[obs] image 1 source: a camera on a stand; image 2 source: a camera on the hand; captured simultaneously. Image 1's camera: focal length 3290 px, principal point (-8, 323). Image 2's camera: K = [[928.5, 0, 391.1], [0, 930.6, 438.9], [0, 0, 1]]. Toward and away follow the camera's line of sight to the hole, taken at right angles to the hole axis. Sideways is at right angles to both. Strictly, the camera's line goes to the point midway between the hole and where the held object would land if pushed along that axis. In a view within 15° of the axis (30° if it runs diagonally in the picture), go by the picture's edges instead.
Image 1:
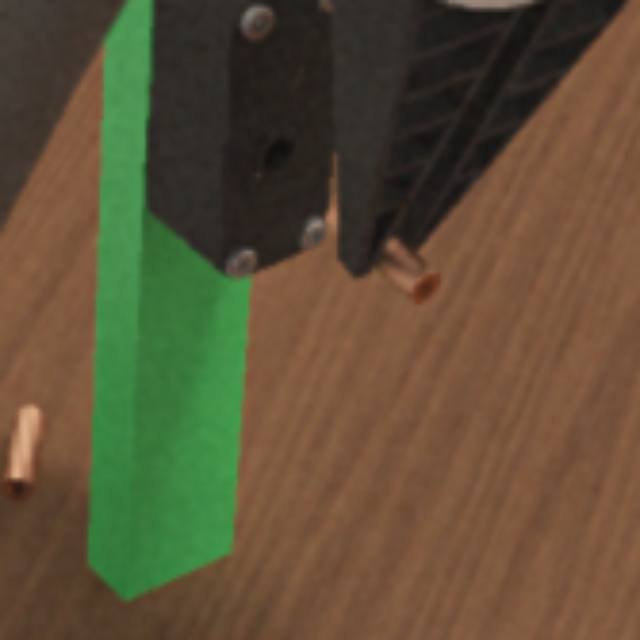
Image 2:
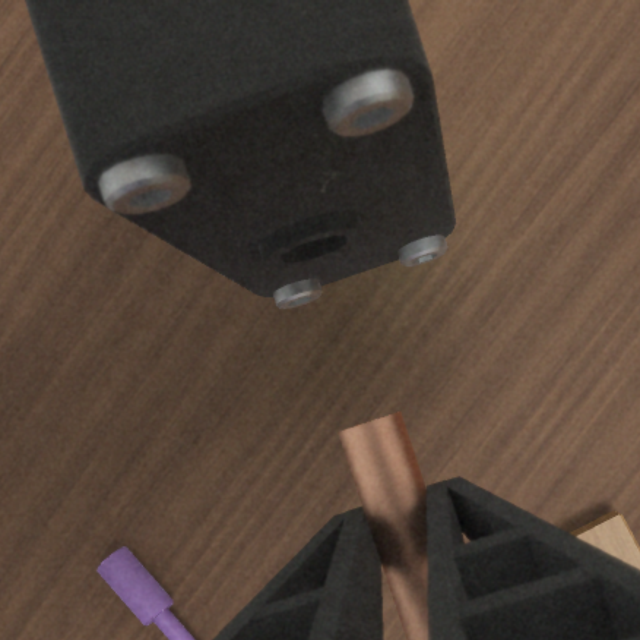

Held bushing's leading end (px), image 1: (340, 213)
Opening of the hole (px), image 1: (279, 154)
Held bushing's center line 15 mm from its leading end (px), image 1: (388, 254)
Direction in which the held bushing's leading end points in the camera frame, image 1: [-0.56, -0.56, 0.61]
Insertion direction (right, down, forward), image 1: [-0.56, -0.51, 0.65]
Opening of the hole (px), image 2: (314, 249)
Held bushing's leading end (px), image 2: (369, 421)
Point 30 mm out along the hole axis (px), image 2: (395, 501)
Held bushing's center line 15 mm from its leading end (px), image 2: (409, 544)
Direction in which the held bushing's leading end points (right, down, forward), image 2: [-0.32, -0.95, -0.04]
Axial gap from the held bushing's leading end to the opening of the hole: 20.4 mm
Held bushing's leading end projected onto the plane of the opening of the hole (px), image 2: (315, 254)
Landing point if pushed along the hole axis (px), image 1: (277, 163)
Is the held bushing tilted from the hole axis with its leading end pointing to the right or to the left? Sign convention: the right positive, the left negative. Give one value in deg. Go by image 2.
-1
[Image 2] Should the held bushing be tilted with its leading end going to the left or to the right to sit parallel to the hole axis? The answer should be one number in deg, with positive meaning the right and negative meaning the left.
+1
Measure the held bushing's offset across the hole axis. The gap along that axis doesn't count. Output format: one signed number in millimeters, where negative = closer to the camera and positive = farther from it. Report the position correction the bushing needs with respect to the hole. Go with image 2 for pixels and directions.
-2.2
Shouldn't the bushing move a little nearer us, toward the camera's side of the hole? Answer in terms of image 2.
Yes
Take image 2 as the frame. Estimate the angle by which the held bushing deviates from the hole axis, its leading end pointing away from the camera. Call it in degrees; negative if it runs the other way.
-3
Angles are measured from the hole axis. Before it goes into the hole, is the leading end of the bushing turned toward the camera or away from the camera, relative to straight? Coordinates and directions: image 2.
toward
